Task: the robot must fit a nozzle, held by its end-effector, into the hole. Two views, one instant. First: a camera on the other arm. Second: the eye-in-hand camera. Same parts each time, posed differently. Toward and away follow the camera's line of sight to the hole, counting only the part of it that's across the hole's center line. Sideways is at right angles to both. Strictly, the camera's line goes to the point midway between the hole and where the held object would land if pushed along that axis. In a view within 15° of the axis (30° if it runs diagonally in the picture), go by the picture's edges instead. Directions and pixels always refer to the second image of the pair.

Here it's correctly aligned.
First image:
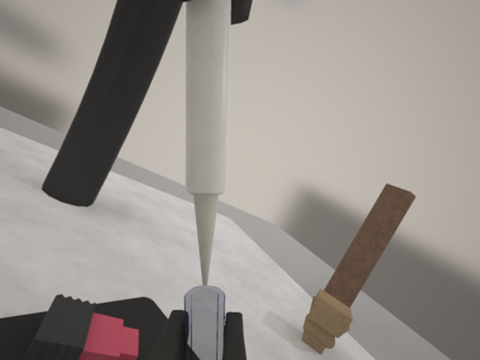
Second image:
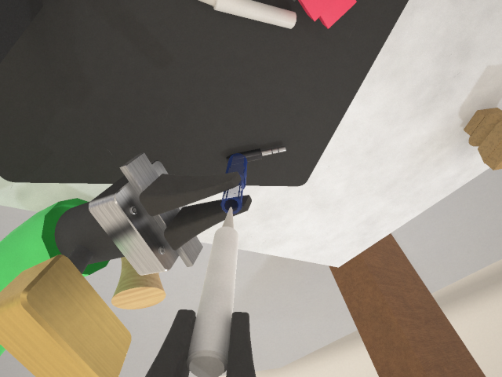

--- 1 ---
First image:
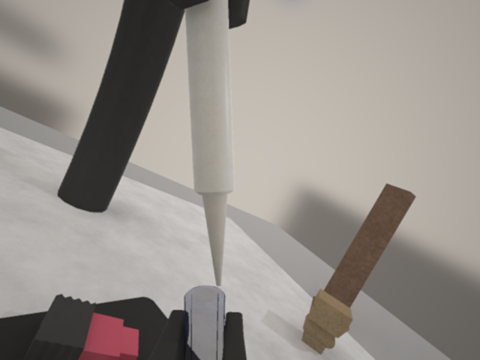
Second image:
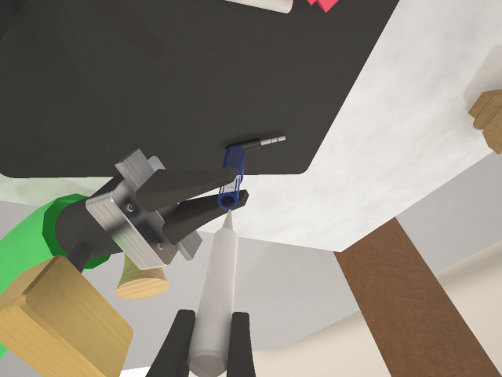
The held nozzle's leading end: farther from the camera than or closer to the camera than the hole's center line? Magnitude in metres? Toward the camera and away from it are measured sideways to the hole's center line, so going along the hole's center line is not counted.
0.0036 m farther

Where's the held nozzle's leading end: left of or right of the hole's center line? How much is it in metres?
0.0021 m right
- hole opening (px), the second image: [227, 201]

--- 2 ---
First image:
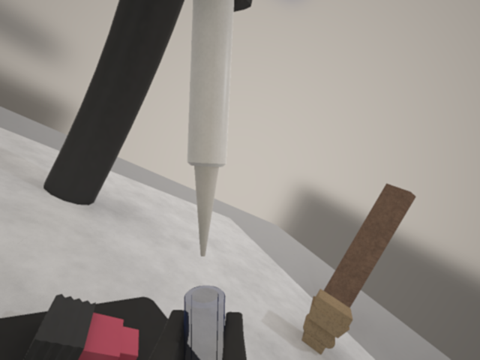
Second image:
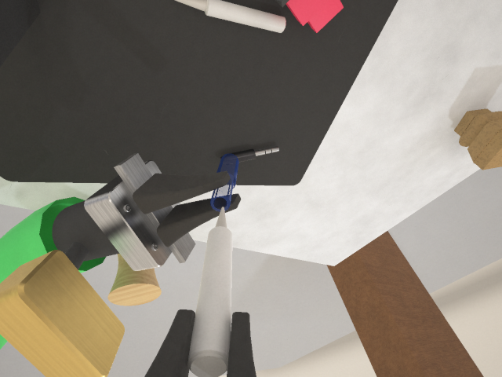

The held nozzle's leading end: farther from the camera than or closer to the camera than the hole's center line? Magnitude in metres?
0.0032 m closer

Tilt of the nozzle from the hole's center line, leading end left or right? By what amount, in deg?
3° left

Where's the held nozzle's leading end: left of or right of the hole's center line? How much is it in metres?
0.0022 m right
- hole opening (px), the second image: [220, 203]

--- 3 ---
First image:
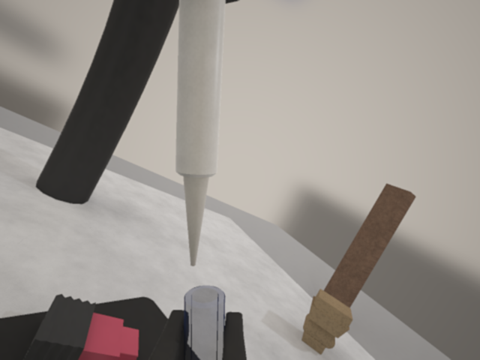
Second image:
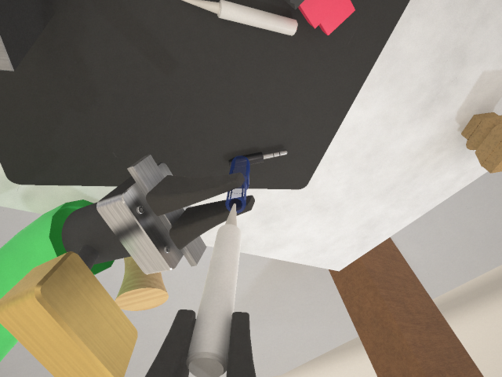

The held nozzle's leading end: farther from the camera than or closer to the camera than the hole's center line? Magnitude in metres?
0.0043 m closer

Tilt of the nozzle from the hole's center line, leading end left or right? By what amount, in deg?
1° right

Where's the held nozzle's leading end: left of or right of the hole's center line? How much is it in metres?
0.0006 m left
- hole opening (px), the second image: [235, 204]

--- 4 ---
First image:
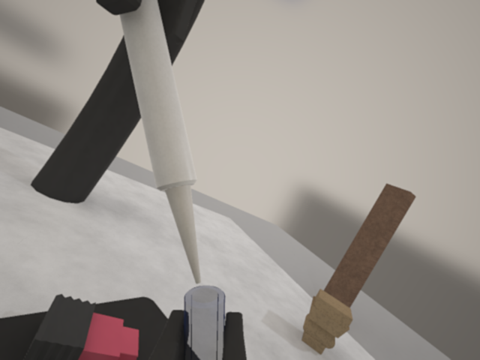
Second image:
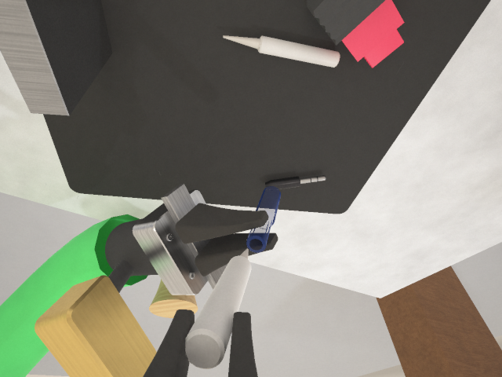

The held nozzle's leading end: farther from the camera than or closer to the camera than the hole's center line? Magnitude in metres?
0.0014 m farther

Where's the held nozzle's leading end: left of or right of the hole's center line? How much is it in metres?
0.0039 m left
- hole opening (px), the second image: [255, 244]

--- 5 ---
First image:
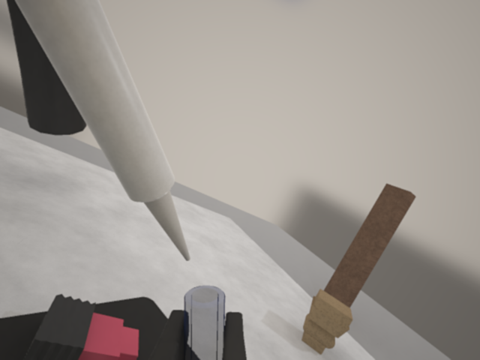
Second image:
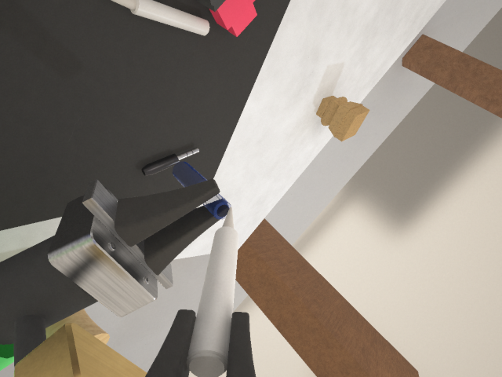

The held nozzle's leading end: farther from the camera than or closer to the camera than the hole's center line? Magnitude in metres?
0.0048 m closer

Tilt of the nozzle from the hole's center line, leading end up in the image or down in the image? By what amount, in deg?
24° up

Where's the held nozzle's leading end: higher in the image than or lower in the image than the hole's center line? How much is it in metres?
0.0043 m higher
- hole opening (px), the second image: [222, 210]
